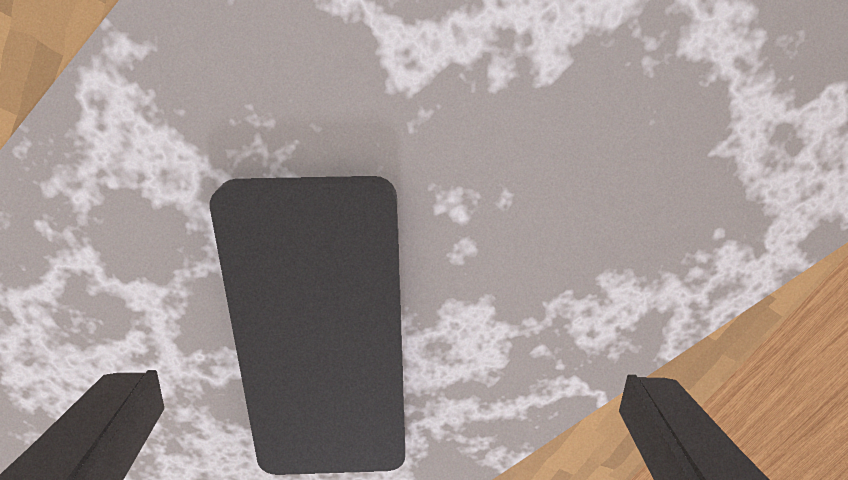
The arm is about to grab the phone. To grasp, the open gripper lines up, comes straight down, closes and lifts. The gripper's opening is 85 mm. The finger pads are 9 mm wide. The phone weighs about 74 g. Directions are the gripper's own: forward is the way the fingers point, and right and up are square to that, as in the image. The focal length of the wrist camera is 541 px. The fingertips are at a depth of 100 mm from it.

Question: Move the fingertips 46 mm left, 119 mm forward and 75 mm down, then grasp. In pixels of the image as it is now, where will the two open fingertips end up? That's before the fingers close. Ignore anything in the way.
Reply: (193, 343) and (389, 345)

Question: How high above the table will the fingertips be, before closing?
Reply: 5 mm

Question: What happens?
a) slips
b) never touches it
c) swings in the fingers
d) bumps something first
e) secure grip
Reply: d
